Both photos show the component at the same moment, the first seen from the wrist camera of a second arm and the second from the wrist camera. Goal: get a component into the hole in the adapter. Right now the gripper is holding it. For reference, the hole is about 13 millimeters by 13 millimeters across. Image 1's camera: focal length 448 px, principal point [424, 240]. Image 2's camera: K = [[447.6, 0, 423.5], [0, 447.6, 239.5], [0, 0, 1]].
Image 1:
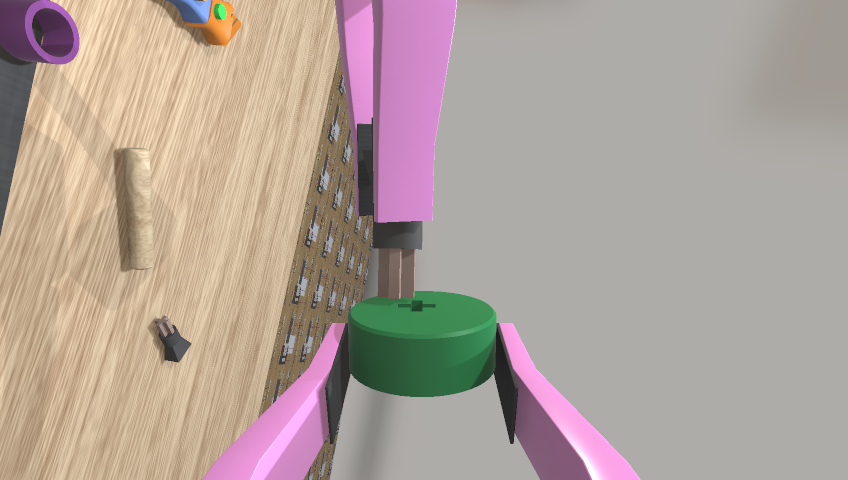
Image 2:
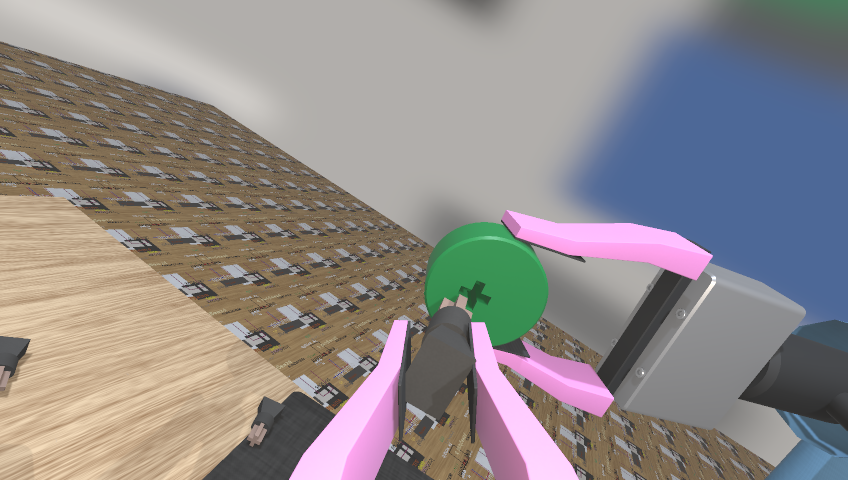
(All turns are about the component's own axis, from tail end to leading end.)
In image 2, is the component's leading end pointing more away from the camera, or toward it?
Away
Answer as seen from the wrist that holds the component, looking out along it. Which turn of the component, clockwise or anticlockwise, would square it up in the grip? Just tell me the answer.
Anticlockwise
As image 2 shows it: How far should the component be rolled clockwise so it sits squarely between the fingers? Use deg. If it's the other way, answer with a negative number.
-26
